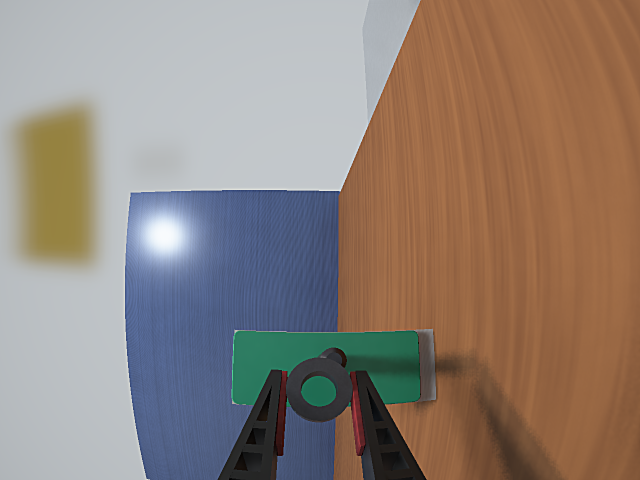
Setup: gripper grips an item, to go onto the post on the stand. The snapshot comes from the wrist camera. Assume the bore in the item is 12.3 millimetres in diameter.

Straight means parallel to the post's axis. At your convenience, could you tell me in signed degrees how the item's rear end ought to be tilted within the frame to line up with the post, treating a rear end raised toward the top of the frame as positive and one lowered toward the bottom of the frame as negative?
-15°

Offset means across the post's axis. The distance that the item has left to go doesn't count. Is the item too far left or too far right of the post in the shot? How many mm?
Left, 6 mm

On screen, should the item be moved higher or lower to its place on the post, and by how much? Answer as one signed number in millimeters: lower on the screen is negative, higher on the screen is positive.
+12 mm
